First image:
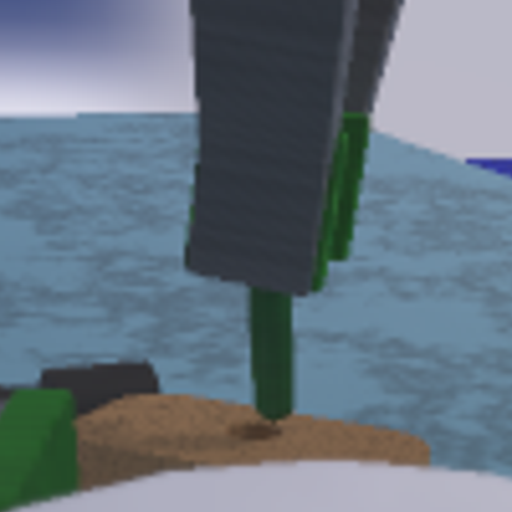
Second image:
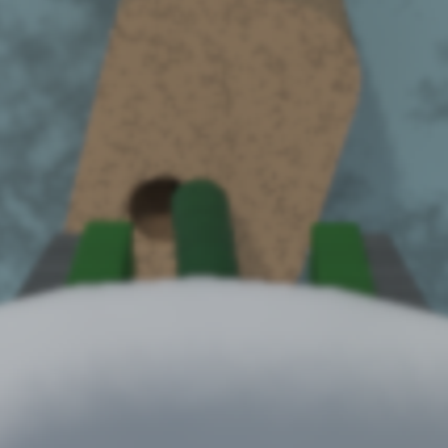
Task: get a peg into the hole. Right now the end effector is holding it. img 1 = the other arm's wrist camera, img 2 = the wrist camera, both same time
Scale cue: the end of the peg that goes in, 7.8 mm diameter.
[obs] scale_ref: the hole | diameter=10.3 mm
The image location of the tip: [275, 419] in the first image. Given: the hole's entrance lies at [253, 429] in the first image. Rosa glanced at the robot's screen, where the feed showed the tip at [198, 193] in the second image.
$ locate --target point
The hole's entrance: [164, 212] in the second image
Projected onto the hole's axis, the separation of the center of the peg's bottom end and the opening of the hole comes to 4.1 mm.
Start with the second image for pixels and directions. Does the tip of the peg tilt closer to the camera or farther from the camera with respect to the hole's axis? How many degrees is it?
Closer, 1.8°

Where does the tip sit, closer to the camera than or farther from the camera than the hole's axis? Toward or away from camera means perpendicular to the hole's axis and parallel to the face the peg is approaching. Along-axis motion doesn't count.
Closer

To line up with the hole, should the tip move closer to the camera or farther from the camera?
Farther

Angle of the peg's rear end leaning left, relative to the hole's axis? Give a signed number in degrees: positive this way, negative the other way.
-4.8

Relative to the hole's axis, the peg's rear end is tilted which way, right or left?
Right
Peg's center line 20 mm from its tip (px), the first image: [270, 316]
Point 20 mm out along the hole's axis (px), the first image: [254, 327]
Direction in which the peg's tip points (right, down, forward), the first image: [0.02, 0.92, 0.40]
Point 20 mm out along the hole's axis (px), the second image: [156, 285]
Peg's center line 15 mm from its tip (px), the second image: [205, 250]
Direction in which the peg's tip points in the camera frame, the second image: [-0.08, -0.54, 0.84]
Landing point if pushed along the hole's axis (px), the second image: [199, 179]
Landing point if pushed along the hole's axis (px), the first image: [274, 440]
